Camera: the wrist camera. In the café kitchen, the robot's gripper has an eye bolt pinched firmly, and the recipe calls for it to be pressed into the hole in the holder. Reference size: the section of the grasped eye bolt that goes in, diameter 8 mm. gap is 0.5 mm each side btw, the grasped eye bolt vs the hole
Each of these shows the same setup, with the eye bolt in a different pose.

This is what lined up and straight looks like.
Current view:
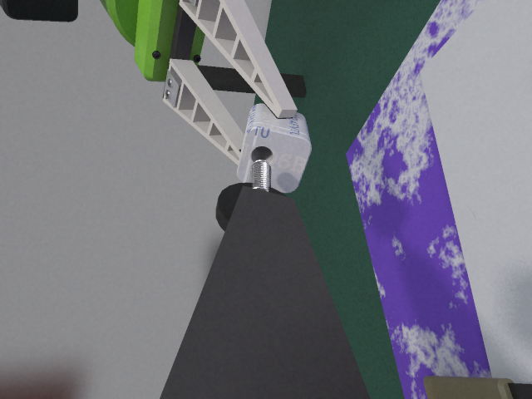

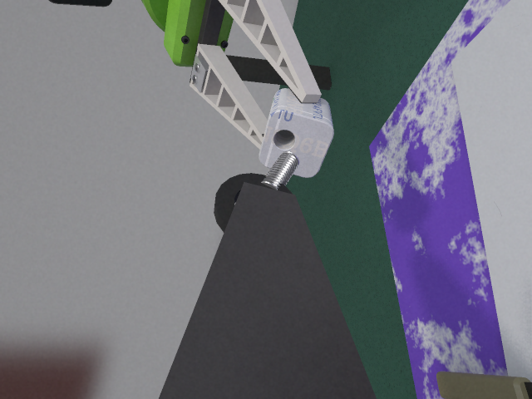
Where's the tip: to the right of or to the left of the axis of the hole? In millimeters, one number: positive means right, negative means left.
3.0
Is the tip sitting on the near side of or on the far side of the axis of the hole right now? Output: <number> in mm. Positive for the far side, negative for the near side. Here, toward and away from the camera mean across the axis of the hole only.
-0.8
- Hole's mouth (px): (284, 140)
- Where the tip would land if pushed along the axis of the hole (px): (291, 139)

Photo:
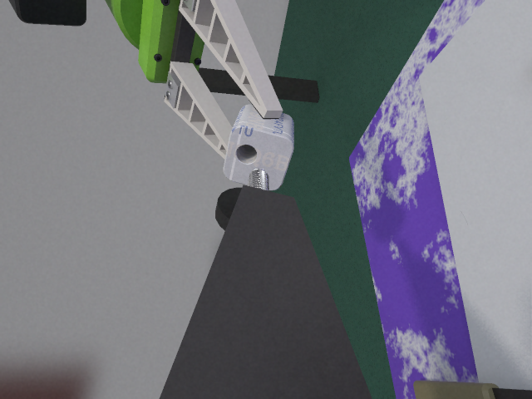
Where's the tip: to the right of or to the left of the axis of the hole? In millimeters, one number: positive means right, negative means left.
6.9
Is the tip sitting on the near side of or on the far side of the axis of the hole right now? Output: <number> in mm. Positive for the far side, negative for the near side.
0.5
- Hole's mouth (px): (246, 154)
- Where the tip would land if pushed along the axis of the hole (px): (262, 159)

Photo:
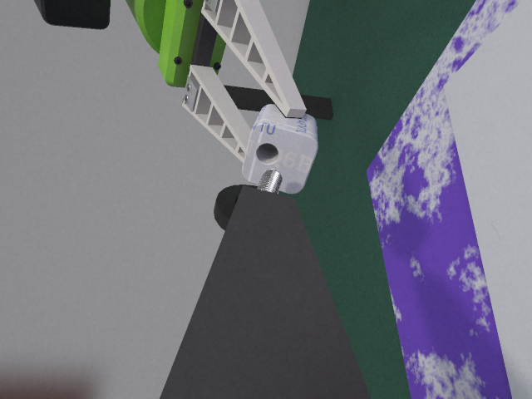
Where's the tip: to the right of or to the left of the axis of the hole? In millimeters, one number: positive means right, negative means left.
4.4
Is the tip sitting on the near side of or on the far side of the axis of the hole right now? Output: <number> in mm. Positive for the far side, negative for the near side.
5.2
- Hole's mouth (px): (267, 154)
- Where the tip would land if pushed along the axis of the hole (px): (275, 168)

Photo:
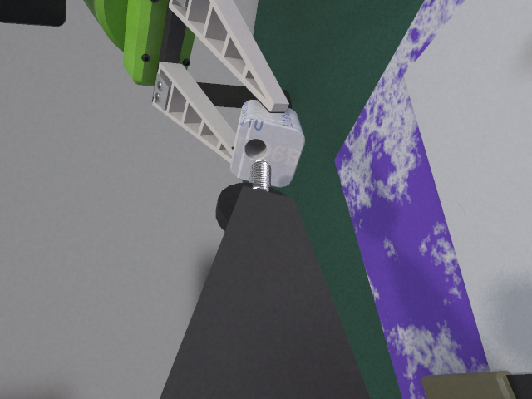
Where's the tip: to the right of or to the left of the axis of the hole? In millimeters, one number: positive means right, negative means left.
2.2
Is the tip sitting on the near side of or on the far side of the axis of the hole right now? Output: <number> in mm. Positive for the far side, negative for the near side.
2.8
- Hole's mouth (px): (255, 149)
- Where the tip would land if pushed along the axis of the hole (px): (261, 156)

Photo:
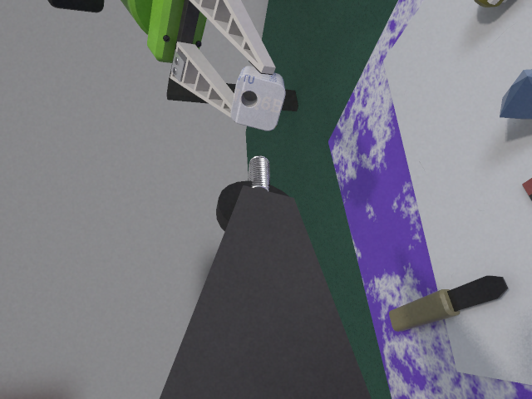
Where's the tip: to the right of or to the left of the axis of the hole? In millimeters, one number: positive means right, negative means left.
8.5
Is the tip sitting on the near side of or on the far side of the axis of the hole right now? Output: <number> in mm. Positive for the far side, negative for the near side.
5.3
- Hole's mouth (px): (249, 99)
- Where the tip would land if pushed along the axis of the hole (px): (263, 111)

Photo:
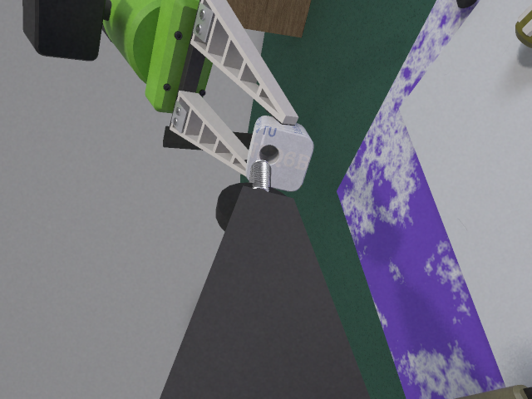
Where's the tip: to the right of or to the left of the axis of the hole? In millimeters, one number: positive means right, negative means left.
-3.6
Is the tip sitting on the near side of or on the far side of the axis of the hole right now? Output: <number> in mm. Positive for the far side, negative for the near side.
-1.3
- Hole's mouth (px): (269, 155)
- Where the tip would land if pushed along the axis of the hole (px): (261, 152)

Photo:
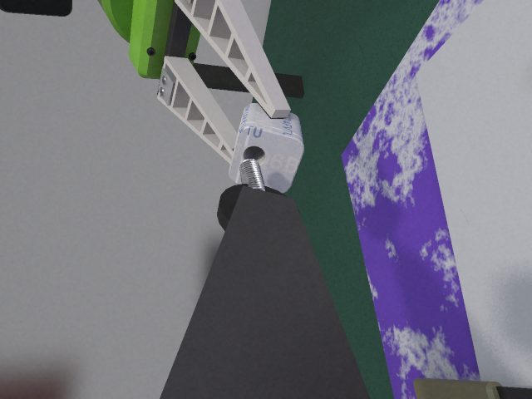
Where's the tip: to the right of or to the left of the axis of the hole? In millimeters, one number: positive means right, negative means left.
-1.3
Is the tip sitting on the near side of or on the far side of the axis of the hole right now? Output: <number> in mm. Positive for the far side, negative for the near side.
-0.2
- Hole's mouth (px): (254, 156)
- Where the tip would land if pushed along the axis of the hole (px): (251, 155)
